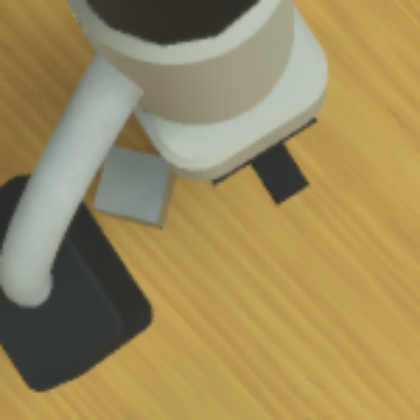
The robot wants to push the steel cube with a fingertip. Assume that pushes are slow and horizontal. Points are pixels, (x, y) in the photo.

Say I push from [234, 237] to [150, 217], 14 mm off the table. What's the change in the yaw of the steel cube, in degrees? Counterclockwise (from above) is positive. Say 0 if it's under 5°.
-29
